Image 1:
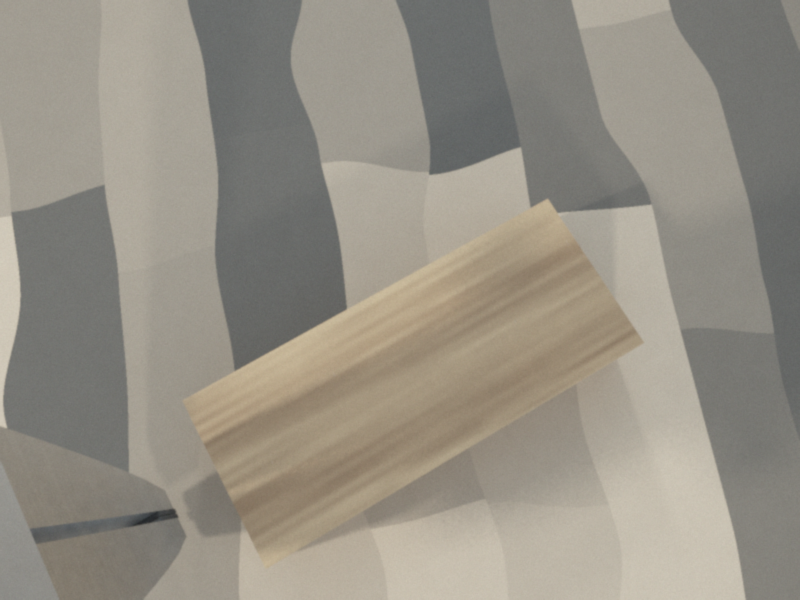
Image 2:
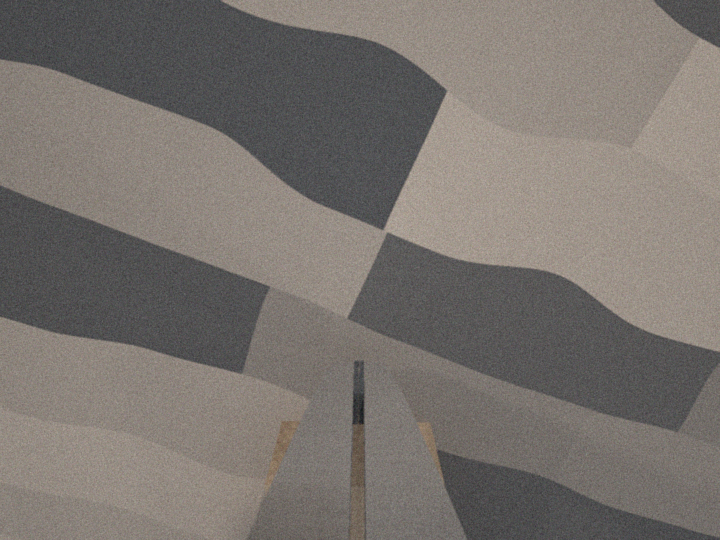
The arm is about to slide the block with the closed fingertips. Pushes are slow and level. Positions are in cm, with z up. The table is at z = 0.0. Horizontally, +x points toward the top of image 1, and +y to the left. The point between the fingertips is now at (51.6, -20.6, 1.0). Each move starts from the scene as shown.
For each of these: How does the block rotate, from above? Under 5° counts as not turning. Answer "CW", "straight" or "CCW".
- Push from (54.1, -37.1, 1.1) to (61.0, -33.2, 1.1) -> CCW
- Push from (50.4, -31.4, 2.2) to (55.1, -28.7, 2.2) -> CW
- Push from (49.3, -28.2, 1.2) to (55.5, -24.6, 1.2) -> CW
